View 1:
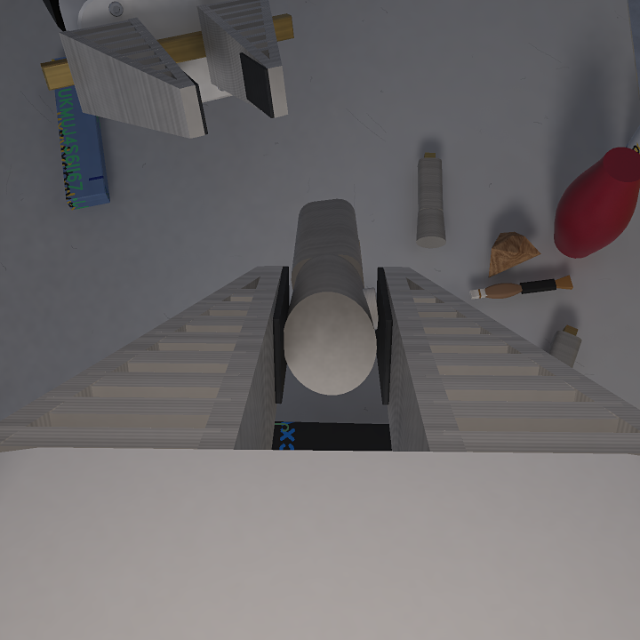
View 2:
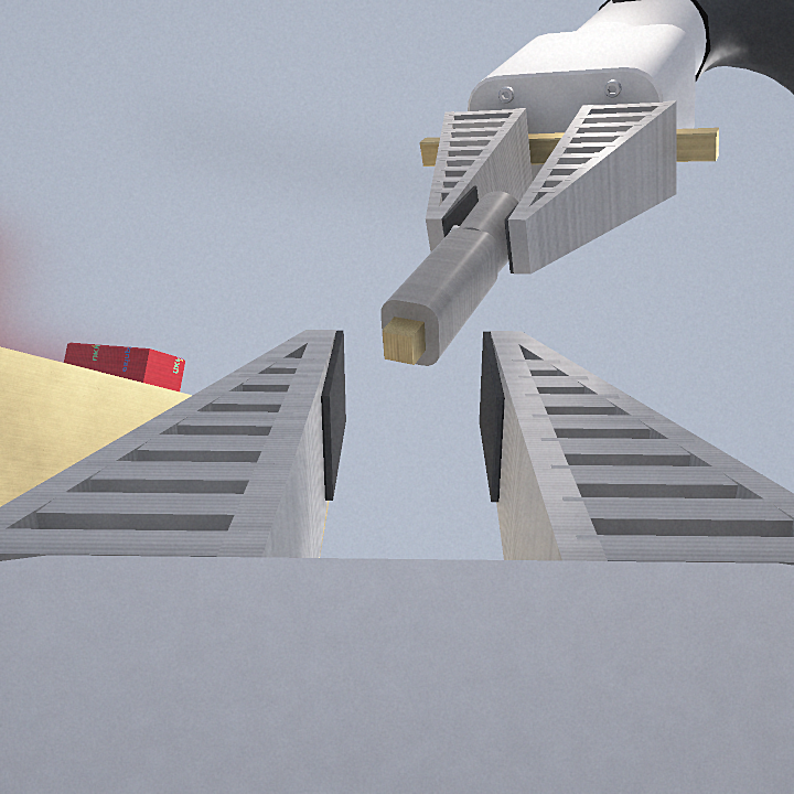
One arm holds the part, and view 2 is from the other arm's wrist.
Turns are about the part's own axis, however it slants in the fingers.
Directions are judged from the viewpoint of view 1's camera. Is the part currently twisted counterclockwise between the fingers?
Yes
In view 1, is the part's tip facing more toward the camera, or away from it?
Away
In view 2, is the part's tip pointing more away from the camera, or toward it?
Toward
